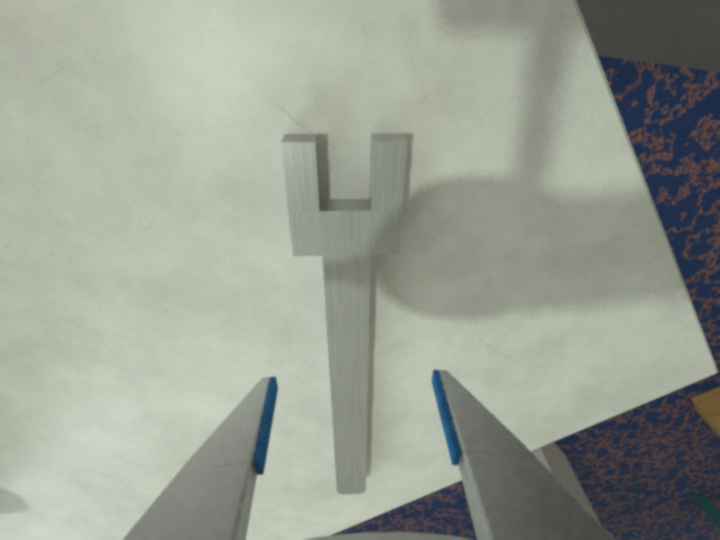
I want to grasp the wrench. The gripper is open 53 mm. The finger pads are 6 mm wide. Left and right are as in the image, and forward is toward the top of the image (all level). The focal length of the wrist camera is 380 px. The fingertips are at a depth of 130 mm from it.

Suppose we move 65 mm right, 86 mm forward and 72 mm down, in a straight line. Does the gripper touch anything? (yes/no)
no

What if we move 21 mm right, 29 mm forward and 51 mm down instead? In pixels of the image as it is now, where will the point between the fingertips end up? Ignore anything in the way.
(401, 231)

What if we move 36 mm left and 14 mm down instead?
(255, 351)

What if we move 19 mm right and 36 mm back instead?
(404, 438)

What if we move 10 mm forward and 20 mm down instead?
(353, 317)

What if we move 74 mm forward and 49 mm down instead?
(349, 120)

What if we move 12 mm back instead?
(355, 401)

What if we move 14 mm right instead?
(397, 377)

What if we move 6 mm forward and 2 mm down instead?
(354, 361)
